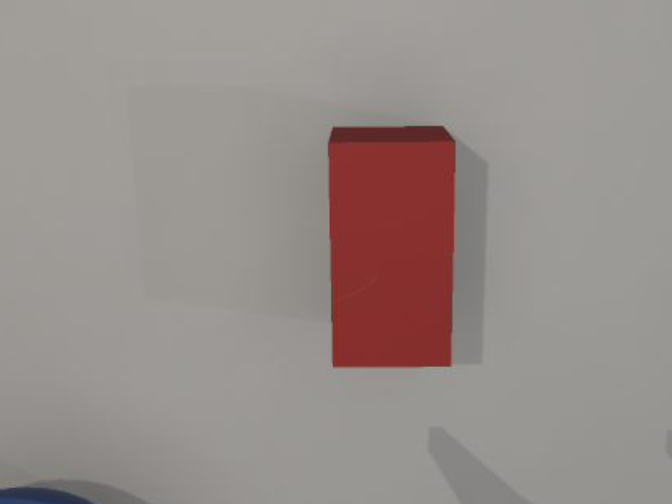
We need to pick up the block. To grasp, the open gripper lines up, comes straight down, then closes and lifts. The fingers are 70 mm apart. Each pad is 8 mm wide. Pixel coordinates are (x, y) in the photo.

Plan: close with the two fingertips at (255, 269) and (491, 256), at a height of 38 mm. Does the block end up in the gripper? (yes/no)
no
